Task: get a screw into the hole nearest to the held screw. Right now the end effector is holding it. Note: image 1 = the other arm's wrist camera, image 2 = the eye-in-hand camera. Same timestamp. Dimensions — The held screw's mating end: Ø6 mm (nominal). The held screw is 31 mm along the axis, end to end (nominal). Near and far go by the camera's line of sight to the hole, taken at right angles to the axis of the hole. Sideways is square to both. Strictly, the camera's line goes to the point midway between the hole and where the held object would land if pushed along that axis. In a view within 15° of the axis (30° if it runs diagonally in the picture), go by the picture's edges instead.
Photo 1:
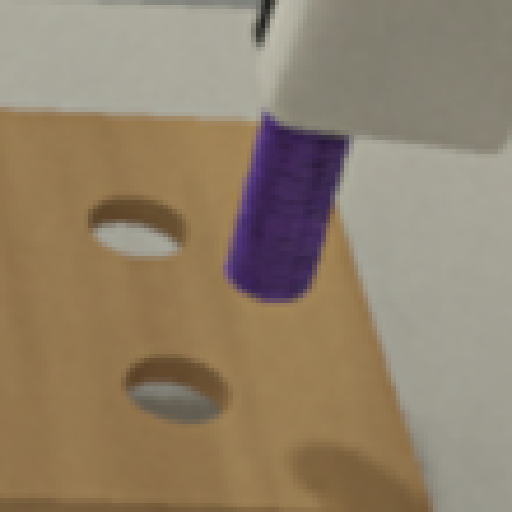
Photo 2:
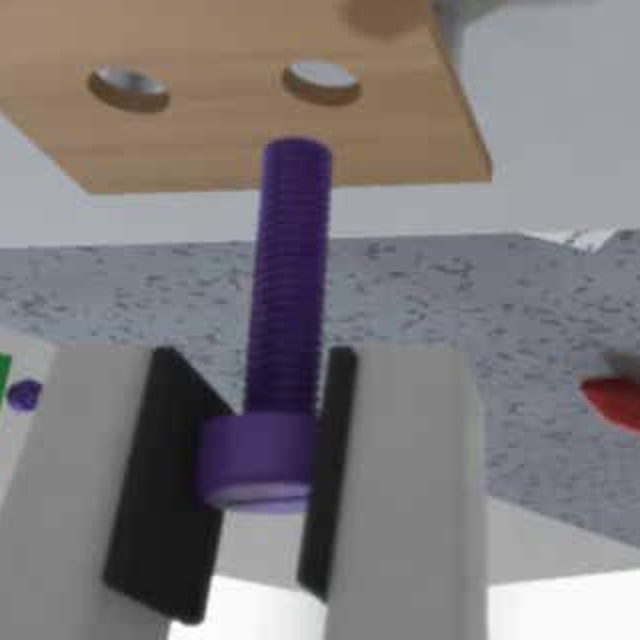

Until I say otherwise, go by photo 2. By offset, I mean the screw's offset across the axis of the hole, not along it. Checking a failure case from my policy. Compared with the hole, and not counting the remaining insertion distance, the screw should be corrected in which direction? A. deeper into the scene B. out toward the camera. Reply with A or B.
A

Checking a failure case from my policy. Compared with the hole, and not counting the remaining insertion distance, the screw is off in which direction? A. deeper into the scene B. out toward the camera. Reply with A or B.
B

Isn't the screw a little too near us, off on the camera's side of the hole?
Yes

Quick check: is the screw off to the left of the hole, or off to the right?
It's off to the left.

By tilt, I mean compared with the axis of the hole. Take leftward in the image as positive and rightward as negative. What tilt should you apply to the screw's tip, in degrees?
-4°

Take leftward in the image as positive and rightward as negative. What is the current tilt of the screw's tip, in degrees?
4°
